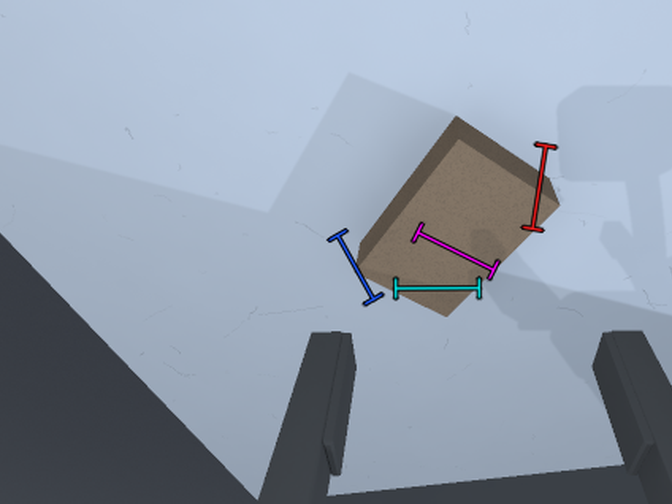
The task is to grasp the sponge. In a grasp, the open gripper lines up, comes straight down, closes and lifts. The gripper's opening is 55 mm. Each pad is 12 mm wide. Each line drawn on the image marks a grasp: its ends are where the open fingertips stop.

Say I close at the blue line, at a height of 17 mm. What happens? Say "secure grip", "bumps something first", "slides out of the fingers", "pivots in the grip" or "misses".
slides out of the fingers
